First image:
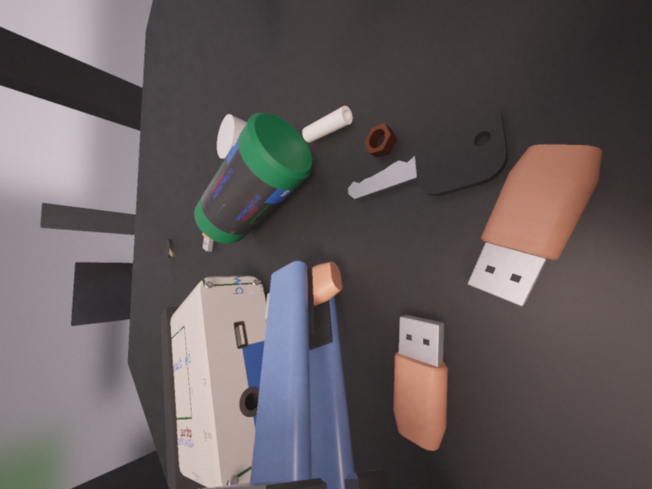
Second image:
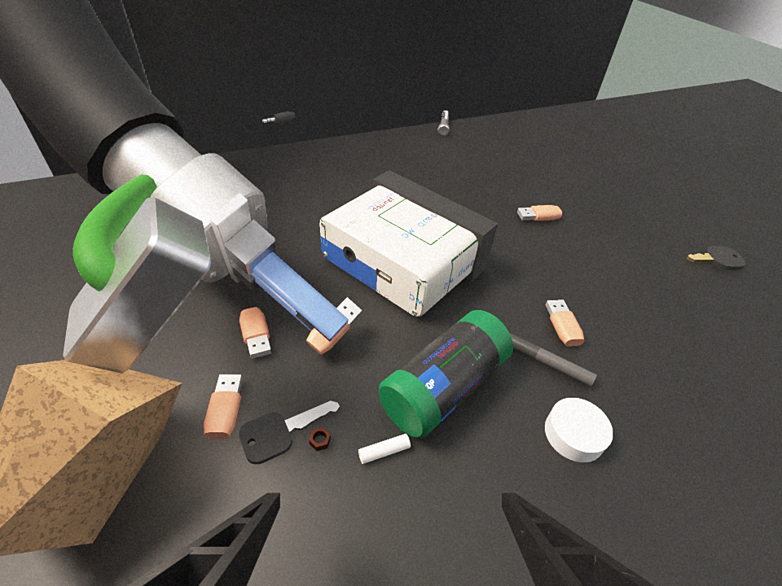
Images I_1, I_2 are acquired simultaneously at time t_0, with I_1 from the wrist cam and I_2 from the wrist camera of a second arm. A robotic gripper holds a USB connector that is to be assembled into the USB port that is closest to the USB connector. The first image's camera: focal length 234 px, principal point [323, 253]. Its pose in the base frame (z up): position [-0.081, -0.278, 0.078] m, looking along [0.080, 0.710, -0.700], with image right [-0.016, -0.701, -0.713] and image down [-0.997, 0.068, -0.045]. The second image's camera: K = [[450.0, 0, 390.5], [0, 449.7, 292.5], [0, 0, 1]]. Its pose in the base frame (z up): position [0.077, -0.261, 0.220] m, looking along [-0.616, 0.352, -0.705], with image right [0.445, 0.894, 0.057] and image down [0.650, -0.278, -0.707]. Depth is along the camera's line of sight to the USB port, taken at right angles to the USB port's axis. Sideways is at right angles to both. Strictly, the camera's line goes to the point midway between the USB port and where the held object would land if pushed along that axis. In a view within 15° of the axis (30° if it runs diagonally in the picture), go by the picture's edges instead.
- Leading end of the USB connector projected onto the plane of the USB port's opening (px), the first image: [239, 326]
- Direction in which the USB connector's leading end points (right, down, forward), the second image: [0.63, -0.69, 0.36]
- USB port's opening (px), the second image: [383, 276]
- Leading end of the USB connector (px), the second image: [354, 304]
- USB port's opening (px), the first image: [240, 334]
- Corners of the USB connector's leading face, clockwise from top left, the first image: [267, 294], [274, 298], [272, 322], [264, 318]
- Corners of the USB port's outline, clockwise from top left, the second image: [376, 268], [391, 277], [390, 283], [376, 274]
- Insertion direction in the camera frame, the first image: [-0.64, 0.45, 0.62]
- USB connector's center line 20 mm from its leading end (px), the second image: [331, 328]
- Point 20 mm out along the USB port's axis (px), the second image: [362, 291]
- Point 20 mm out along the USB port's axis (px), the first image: [258, 324]

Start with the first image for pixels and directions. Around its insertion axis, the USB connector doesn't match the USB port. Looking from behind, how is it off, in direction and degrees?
Clockwise by 24°

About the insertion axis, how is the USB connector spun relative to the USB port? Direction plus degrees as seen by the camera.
CW 24°
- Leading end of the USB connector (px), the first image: [269, 307]
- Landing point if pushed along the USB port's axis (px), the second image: [388, 278]
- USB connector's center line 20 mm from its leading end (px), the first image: [304, 290]

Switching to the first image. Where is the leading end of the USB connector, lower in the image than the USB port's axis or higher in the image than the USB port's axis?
Higher
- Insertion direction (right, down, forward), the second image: [0.65, -0.51, 0.57]

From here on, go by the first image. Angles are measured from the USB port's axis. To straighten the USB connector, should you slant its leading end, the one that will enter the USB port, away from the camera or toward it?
away

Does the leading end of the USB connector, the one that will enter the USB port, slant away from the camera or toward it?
toward

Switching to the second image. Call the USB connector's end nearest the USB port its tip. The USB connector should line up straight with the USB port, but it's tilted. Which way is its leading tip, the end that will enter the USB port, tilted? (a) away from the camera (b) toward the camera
b

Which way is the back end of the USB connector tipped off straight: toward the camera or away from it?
The back end is tipped away from the camera.
